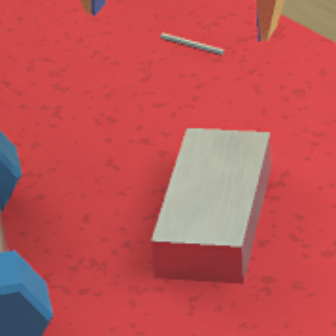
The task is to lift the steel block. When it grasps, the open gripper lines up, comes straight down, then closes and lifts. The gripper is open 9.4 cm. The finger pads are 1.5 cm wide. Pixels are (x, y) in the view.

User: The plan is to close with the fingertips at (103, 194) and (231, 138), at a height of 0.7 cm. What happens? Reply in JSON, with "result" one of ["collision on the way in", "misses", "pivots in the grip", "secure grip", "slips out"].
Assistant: {"result": "slips out"}
